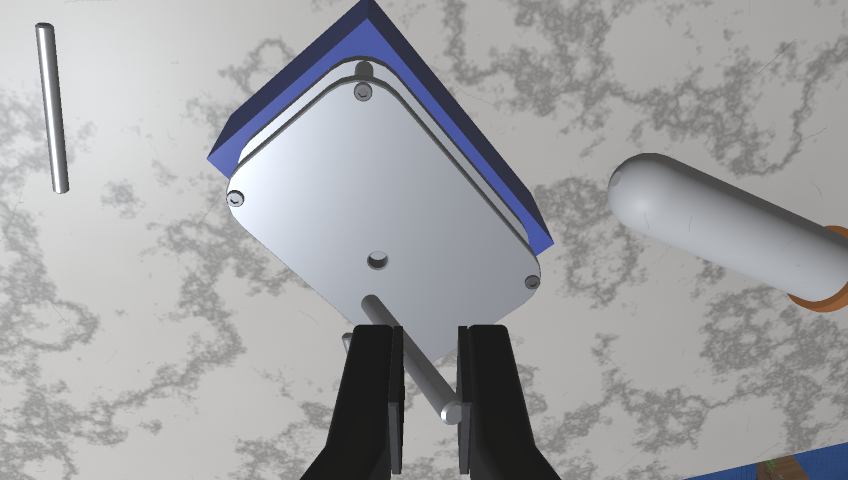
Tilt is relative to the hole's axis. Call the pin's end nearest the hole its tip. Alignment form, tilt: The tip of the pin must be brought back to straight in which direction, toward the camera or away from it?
The tip must be brought back 14° toward the camera.

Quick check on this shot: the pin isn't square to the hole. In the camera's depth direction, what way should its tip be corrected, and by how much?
Toward the camera, 14°

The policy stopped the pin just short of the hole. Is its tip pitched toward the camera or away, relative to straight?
Its tip is pitched away from the camera.

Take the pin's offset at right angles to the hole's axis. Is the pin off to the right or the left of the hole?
It's off to the left.

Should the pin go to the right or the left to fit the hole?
It should go to the right.

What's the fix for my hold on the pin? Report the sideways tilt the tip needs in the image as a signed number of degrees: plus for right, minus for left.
16°

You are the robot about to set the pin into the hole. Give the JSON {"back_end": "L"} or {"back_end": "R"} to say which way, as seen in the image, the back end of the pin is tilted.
{"back_end": "R"}

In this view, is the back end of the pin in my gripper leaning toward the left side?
No

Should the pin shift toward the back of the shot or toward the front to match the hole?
Toward the front

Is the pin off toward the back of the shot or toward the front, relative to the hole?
Toward the back

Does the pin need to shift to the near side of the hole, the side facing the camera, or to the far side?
near
